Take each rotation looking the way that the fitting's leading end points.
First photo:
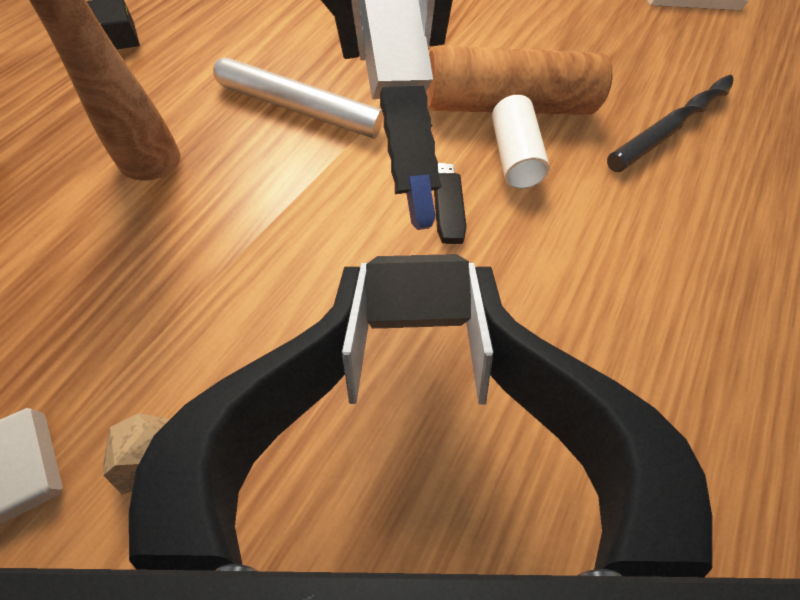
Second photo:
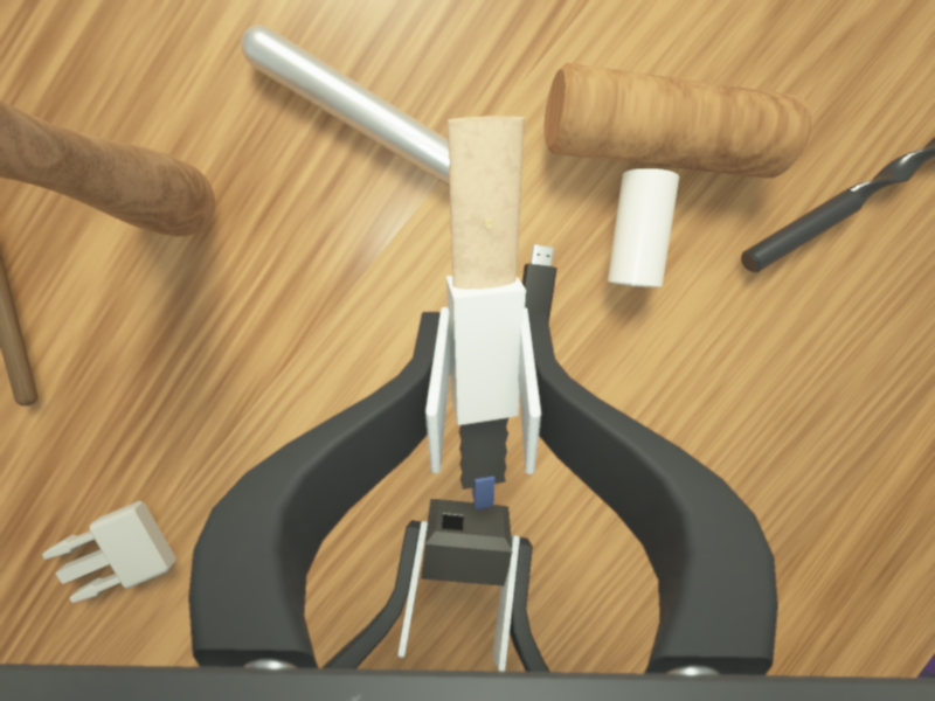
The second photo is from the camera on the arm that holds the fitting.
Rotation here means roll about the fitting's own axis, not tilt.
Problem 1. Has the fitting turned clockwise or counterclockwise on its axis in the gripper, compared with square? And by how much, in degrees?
13° counterclockwise
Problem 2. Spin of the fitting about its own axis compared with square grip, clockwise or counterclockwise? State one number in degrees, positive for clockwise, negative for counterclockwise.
-13
